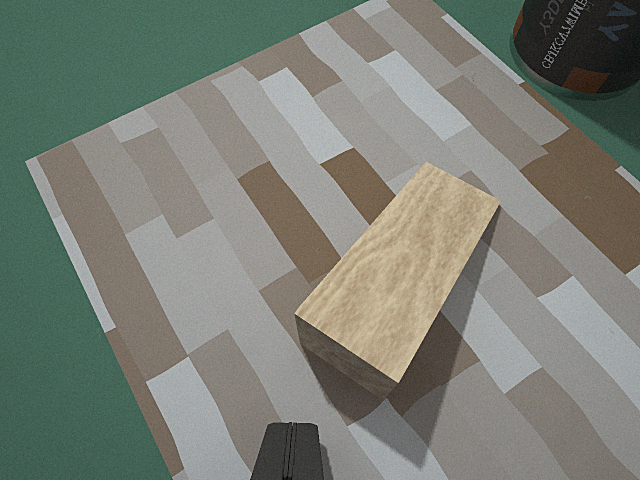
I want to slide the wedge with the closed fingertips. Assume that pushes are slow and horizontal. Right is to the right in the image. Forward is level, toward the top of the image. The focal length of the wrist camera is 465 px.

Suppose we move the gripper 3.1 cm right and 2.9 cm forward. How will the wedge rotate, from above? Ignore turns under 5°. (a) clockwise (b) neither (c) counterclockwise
c

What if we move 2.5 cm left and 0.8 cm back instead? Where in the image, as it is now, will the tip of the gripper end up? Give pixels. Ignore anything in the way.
[212, 455]
